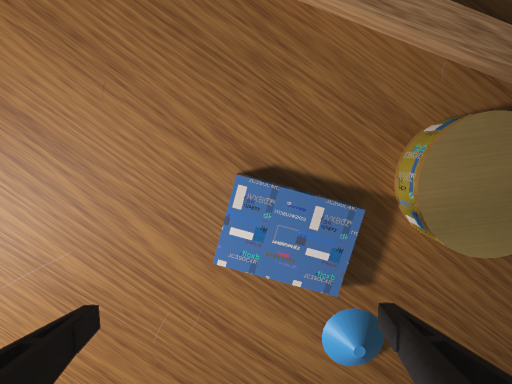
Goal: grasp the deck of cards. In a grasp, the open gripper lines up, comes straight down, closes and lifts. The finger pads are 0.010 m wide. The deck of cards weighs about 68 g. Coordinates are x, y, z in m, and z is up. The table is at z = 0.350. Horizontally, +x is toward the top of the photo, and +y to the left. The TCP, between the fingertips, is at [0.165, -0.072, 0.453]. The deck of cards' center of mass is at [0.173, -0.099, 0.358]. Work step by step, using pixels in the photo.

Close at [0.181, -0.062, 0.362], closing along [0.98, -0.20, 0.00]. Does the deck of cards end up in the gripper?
Open fingertips: [215, 301] and [247, 140]
Their height above the table: 0.012 m
Way in: clear.
The fingers overlap it by 0.005 m from their tips.
Width at the pads: 0.060 m
Once gripped, the pads press on it head-on.
Weight: about 68 g
Center of mass: [286, 233], 0.038 m horizontally from the middle of where it's gripped
The pads can hold that.
Answer: Yes.
